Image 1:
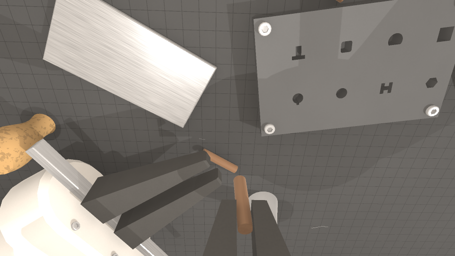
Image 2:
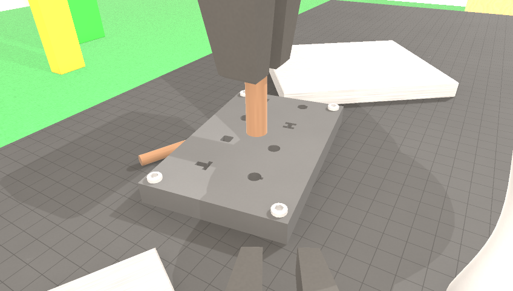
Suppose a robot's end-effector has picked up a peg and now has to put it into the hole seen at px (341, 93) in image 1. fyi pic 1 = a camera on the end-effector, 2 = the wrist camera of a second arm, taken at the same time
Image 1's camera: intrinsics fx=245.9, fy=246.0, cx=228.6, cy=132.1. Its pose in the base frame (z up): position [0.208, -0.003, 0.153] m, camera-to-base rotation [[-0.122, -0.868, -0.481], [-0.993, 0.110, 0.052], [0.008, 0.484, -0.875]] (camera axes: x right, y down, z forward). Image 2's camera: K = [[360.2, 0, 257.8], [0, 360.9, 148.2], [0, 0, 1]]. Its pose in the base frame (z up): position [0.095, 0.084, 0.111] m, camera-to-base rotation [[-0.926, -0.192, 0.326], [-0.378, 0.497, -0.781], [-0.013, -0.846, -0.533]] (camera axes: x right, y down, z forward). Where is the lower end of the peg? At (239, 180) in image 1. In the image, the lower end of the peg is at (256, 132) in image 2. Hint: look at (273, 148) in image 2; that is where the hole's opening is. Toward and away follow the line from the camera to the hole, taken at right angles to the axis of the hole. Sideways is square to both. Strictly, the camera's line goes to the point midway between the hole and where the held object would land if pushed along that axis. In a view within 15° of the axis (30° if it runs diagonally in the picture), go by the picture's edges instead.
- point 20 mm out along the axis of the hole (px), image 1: (356, 106)
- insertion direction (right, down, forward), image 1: [-0.01, -0.48, 0.87]
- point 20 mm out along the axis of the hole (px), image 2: (274, 113)
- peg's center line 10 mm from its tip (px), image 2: (256, 99)
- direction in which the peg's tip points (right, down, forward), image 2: [0.01, 0.86, 0.50]
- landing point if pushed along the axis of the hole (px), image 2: (258, 250)
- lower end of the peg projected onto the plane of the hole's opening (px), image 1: (236, 131)

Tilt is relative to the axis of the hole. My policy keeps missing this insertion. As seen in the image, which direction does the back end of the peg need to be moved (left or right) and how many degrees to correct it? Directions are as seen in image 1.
Left, 2 degrees

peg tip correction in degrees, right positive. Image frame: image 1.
2

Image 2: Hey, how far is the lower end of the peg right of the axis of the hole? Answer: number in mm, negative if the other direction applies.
-6.4

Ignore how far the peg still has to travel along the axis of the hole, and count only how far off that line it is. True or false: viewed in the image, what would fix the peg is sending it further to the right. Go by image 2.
True
